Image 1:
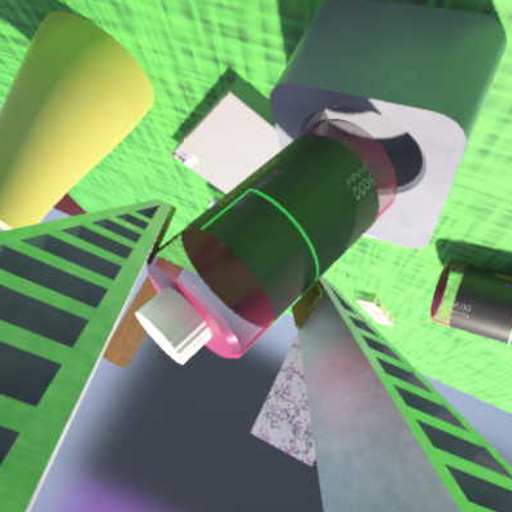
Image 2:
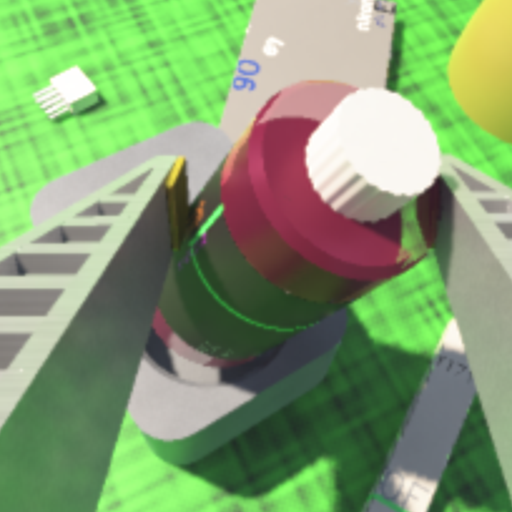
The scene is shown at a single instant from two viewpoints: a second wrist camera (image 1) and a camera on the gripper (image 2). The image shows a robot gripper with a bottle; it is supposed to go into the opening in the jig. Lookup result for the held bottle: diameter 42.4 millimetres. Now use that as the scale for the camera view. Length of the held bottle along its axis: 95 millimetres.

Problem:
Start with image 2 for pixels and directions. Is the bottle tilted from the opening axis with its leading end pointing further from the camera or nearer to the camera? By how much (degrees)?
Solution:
Further, 6.3°
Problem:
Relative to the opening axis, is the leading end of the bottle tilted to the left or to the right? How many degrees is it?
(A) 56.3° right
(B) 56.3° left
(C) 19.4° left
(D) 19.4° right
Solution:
C
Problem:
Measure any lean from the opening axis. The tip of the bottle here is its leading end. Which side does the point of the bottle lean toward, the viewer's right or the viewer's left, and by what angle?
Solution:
The viewer's left, 19.4°
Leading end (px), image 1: (349, 168)
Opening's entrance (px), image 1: (358, 155)
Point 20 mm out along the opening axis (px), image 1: (338, 198)
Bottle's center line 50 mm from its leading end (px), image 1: (260, 248)
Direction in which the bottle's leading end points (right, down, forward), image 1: [0.70, -0.63, 0.34]
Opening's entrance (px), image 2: (211, 304)
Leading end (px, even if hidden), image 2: (214, 295)
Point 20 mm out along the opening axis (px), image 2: (209, 277)
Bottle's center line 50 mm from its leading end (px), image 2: (284, 233)
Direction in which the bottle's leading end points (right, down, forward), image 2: [-0.43, 0.38, 0.82]
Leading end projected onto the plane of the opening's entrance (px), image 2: (215, 304)
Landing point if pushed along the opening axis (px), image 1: (356, 153)
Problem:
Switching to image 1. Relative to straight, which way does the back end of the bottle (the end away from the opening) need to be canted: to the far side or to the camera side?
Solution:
Far side
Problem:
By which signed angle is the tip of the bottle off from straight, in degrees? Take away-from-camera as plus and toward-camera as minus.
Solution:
+10.1°
